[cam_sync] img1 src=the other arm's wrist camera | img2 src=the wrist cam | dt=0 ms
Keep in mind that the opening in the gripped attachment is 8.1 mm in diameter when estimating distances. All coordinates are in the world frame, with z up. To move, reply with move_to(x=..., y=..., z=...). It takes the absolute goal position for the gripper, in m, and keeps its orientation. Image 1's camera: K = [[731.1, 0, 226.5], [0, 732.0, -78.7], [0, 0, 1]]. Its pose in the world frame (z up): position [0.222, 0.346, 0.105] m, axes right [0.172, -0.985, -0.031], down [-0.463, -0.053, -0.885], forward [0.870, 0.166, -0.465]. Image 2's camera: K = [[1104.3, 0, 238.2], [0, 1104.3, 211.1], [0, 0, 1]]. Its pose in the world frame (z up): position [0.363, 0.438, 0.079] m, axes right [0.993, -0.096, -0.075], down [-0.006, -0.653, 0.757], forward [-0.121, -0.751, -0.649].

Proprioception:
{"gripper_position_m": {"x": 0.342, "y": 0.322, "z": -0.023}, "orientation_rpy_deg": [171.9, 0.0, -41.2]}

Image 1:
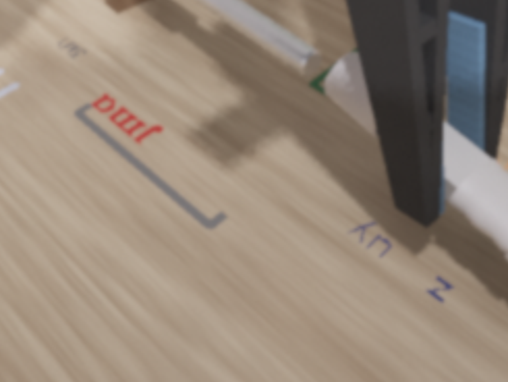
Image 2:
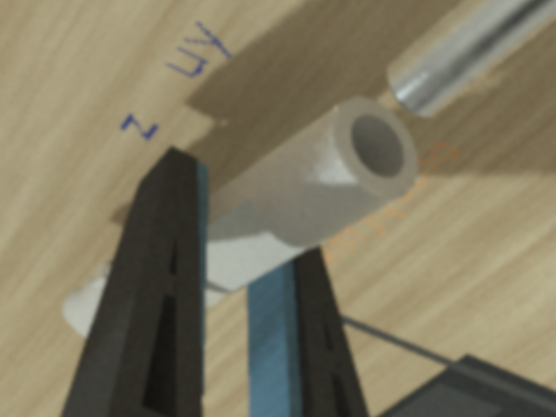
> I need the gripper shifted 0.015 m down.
move_to(x=0.342, y=0.322, z=-0.038)

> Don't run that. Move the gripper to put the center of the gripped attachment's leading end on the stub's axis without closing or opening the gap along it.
move_to(x=0.340, y=0.324, z=-0.024)
